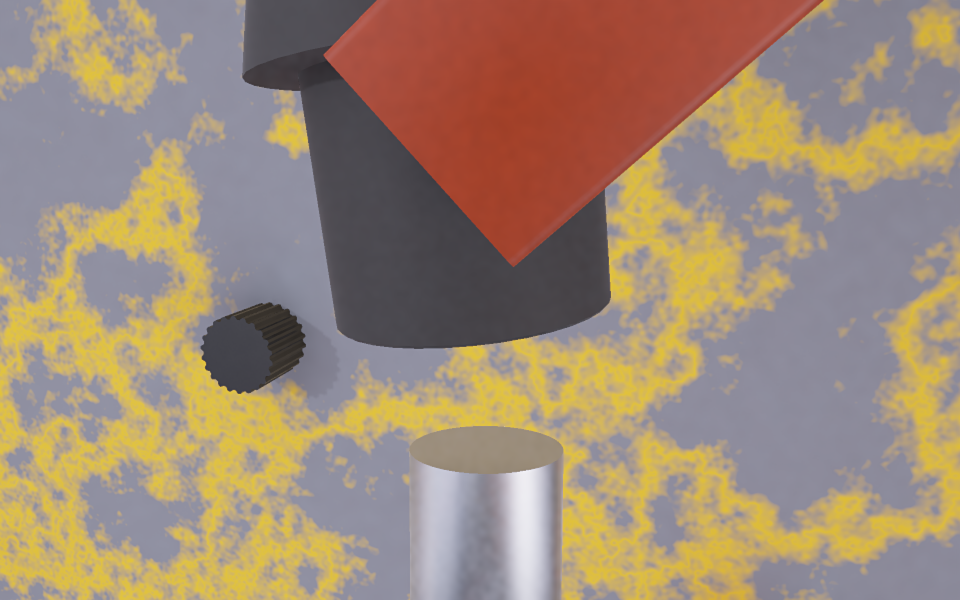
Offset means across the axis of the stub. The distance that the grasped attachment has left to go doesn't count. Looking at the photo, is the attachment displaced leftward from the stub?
Yes
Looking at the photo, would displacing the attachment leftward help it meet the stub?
No
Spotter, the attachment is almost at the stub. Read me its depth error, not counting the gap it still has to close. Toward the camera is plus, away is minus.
-1.7 mm
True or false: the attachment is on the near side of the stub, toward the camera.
False
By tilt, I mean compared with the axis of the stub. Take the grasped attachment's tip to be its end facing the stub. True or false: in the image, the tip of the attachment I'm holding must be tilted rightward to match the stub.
False
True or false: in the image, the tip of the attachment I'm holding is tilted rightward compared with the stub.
True
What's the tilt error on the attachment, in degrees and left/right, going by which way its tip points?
6° right
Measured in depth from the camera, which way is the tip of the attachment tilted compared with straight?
Away from the camera
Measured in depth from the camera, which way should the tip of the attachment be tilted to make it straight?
Toward the camera
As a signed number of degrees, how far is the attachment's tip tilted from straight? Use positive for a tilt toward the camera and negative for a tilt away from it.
-8°
